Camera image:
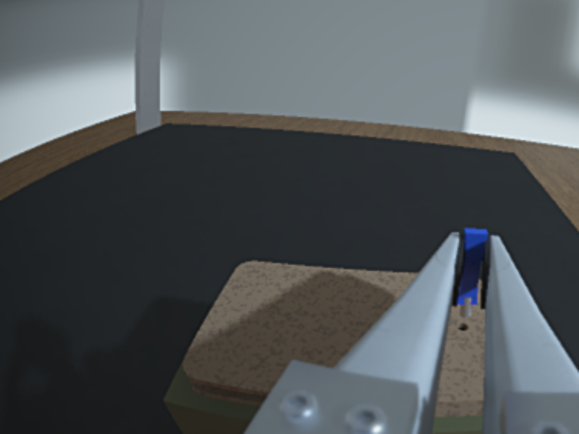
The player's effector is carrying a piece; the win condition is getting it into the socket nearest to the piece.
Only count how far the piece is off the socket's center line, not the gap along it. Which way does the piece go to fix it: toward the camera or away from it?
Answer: Away from the camera, 2.2 mm.

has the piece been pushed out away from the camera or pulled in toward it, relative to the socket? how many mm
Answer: pulled in toward the camera, 2.2 mm
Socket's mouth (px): (462, 327)
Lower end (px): (464, 314)
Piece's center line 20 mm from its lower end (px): (471, 269)
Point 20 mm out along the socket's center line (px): (470, 284)
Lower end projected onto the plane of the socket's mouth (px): (462, 330)
